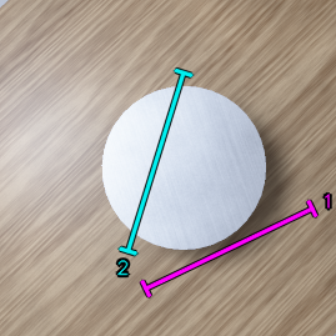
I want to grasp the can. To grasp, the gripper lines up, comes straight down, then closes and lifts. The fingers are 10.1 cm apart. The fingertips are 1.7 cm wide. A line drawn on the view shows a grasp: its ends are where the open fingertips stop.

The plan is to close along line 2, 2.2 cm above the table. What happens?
It's held firmly, and lifts cleanly.
